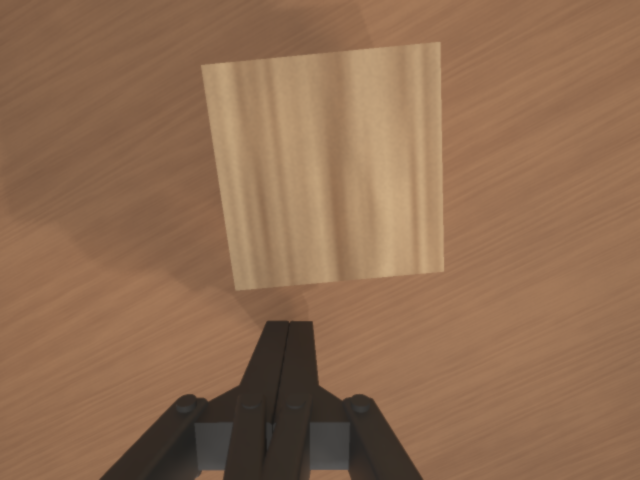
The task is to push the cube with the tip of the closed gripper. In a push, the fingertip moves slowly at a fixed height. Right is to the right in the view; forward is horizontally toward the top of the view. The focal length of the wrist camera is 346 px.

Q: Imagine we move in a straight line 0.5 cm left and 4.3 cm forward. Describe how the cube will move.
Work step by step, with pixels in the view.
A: The push goes from [289, 336] to [272, 224].
In the view, it goes mostly up.
The center of mass is at [327, 172].
The push's line passes left of the center of mass.
Pushing up, left of the center of mass, turns it clockwise.
Answer: It slides, and turns clockwise by about 10° (seen from above).
